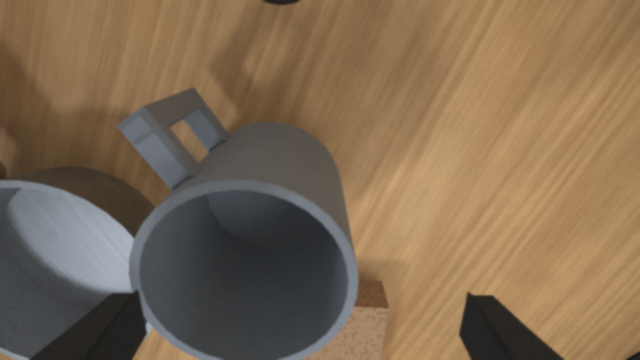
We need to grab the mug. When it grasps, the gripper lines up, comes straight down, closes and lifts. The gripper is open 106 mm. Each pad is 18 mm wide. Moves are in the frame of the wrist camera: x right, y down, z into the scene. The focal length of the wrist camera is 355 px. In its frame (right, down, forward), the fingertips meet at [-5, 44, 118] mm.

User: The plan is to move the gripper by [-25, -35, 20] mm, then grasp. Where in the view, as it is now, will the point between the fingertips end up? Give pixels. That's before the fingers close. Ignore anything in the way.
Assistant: [242, 202]

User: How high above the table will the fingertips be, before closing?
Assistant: 63 mm

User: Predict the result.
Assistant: It's held firmly, and lifts cleanly.
